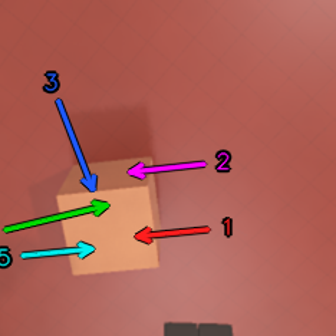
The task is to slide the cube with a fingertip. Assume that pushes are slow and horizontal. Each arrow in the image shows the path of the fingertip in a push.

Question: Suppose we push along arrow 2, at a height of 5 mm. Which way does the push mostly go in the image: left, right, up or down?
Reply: left

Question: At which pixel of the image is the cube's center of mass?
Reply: (114, 213)

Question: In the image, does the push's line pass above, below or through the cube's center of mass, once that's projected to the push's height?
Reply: Above it

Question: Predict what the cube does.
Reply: It slides, and turns counterclockwise by about 10° (seen from above).
